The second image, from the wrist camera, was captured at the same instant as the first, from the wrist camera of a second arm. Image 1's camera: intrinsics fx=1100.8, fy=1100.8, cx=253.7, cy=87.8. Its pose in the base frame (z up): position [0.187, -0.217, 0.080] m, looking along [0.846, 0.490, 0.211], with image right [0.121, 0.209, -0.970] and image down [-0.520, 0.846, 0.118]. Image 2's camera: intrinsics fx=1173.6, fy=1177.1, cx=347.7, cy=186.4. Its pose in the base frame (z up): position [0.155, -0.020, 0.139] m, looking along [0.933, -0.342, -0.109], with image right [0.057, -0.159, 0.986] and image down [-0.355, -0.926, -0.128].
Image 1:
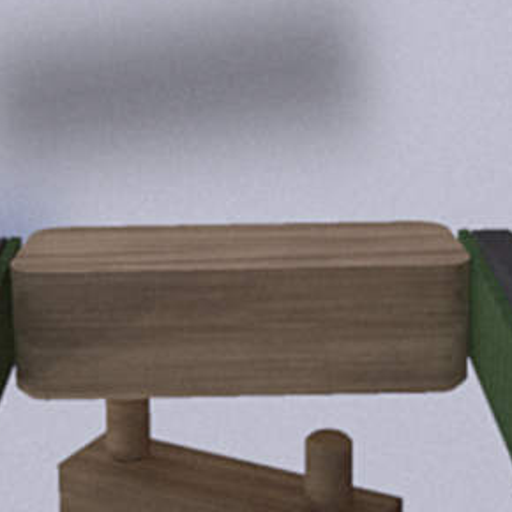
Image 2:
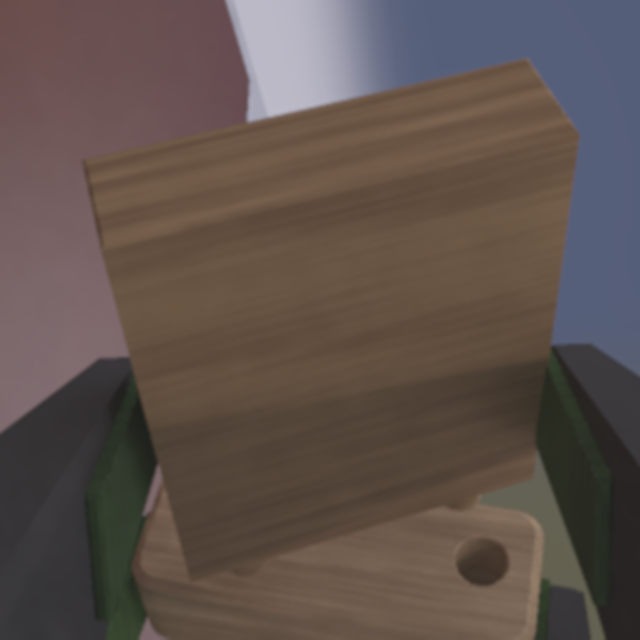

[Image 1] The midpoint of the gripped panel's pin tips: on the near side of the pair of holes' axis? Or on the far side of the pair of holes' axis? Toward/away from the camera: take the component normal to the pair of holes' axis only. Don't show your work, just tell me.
Near side
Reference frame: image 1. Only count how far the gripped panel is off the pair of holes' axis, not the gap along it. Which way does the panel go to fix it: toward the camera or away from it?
Away from the camera, 1.3 mm.
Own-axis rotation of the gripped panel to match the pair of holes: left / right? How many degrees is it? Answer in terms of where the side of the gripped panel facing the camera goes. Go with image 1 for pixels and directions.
Right, 29°
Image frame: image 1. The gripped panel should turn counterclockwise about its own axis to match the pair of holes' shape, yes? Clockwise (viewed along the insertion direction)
No
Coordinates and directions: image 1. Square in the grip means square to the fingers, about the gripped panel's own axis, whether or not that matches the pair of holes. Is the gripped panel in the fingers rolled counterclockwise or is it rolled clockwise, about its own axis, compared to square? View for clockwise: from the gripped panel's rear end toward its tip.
Counterclockwise
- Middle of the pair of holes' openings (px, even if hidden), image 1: (205,364)
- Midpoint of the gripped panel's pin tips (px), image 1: (223,413)
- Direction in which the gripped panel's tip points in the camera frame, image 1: [-0.01, -0.99, -0.13]
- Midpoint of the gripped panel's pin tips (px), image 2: (354,525)
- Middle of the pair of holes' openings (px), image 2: (373,542)
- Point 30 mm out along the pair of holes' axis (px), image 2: (368,413)
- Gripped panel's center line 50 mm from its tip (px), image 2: (338,272)
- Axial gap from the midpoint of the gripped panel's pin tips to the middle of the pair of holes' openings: 6.1 mm
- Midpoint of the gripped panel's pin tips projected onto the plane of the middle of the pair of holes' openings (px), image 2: (356,548)
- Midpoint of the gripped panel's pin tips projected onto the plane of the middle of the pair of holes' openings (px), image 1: (222,368)
